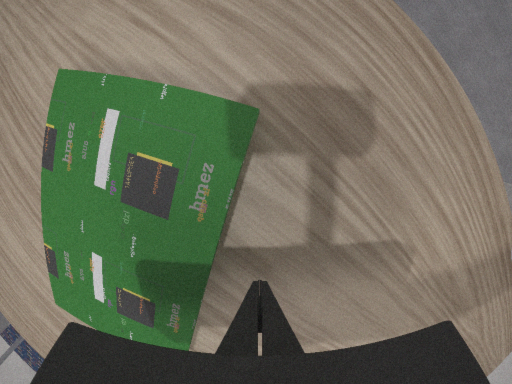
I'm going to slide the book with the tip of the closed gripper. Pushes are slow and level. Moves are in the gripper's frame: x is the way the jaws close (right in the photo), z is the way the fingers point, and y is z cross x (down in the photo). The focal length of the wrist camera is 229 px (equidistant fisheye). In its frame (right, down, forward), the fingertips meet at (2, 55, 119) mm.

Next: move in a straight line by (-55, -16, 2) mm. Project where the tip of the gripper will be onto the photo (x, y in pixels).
(161, 262)

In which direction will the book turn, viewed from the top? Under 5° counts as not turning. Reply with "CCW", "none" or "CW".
none

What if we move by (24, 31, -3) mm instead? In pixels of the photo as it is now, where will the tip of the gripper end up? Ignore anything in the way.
(297, 325)
